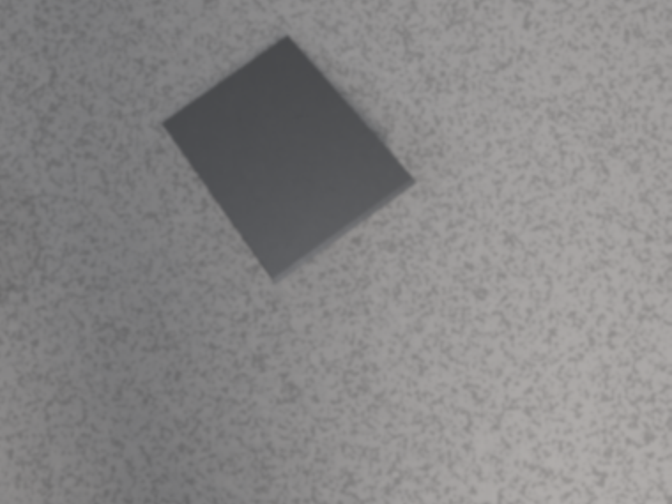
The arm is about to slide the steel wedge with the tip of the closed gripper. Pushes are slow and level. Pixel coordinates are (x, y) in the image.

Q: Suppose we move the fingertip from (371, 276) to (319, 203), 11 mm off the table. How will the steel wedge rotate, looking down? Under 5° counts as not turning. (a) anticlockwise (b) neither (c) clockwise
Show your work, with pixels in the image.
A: In the image, it goes mostly up.
The center of mass is at (295, 172).
The push's line passes through the center of mass.
Pushing up, through the center of mass, slides it with almost no turn.
Answer: b
